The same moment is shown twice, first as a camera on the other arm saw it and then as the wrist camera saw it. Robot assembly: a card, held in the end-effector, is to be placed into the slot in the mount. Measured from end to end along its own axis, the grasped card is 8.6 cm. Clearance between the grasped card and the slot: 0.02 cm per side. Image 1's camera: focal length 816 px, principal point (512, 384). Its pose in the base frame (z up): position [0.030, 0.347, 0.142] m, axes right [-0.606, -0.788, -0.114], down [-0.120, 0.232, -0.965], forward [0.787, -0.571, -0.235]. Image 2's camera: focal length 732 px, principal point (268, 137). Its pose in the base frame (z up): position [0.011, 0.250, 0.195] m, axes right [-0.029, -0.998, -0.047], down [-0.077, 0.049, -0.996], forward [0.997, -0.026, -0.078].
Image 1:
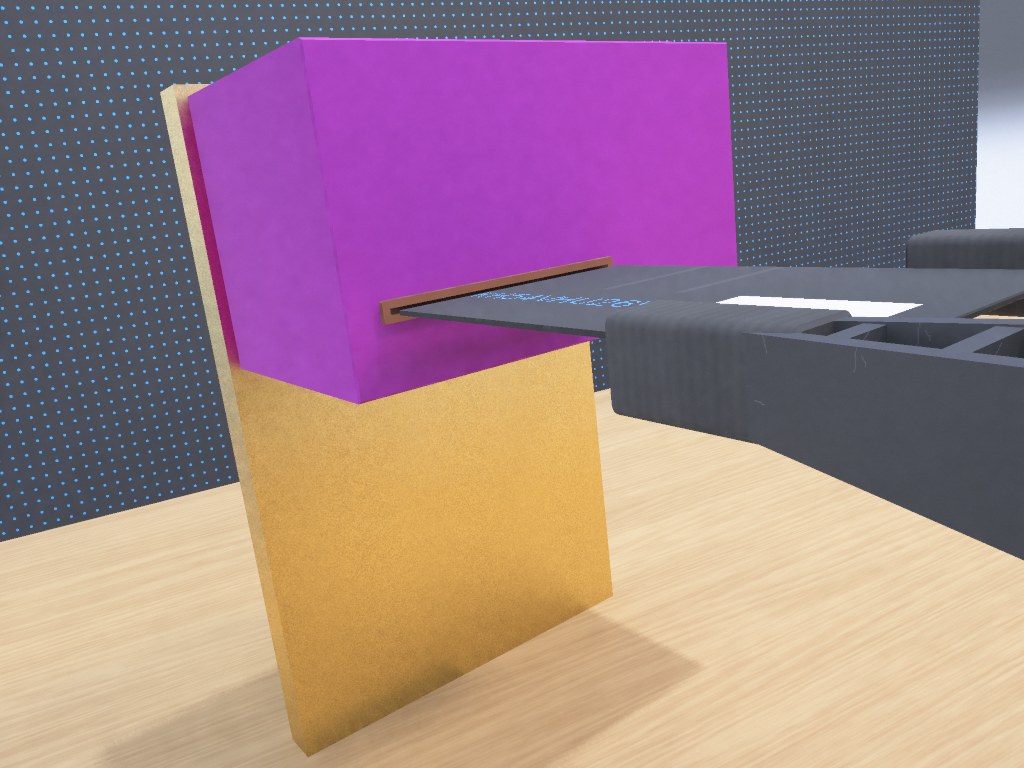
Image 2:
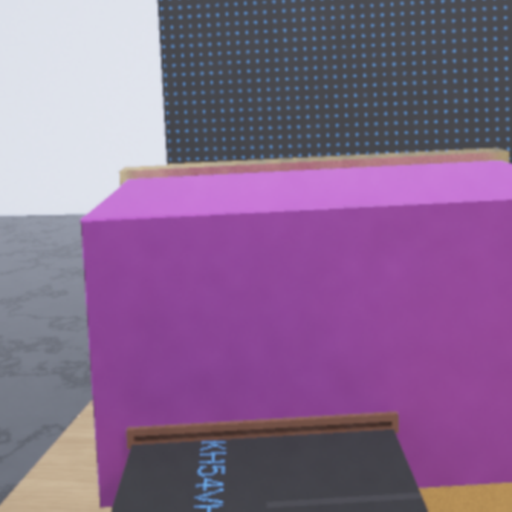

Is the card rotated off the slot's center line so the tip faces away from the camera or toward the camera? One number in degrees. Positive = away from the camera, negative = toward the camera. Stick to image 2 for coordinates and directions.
-0.1
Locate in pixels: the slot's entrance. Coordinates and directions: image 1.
(509, 287)
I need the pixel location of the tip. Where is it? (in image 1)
(518, 287)
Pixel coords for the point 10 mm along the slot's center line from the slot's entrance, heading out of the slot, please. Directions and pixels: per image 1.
(541, 288)
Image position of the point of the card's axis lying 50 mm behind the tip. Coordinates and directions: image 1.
(726, 297)
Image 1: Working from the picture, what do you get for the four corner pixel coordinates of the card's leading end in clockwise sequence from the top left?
(405, 308), (612, 265), (612, 270), (406, 313)
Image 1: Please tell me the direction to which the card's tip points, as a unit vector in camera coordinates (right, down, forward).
[-0.61, -0.12, 0.79]
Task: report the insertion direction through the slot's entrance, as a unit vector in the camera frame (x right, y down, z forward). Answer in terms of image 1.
[-0.61, -0.12, 0.79]
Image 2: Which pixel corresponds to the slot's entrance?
(263, 431)
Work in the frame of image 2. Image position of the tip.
(263, 438)
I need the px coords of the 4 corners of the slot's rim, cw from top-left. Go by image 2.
(138, 436), (386, 421), (386, 427), (139, 441)
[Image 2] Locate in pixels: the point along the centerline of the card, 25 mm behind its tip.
(266, 509)
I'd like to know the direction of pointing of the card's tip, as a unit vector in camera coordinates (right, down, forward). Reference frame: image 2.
[-0.03, -0.08, 1.00]
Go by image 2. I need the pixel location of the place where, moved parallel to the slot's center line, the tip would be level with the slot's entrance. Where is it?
(263, 431)
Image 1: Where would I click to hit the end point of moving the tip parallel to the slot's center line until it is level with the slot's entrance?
(509, 287)
